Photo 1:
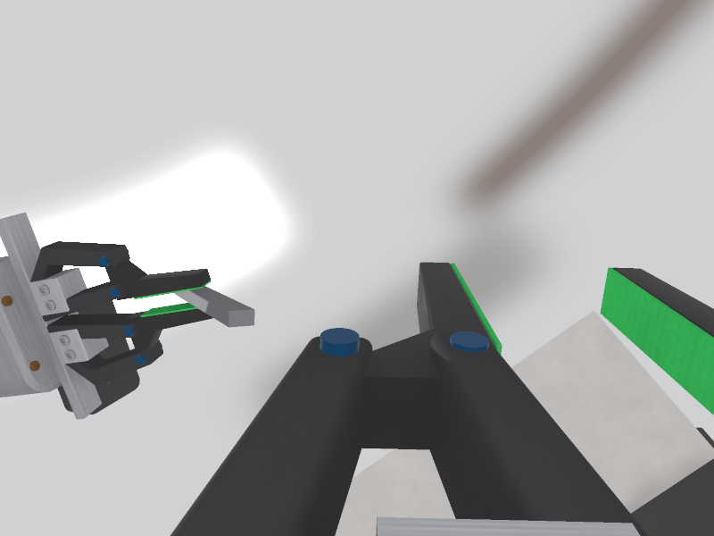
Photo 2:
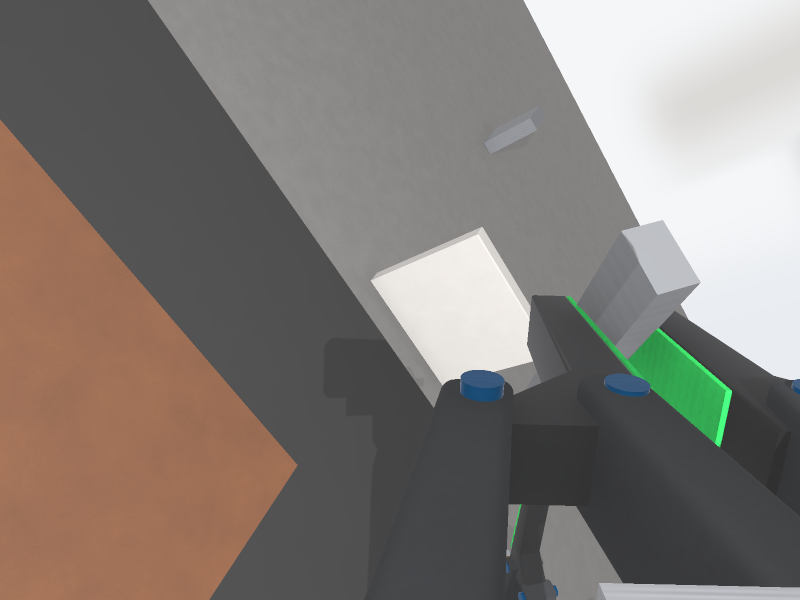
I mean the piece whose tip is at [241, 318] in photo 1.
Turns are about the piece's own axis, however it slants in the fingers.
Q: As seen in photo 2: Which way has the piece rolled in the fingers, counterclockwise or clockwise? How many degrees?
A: Counterclockwise, 18.5 deg
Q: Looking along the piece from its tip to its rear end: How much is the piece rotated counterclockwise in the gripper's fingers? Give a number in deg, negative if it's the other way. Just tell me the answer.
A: -18.5
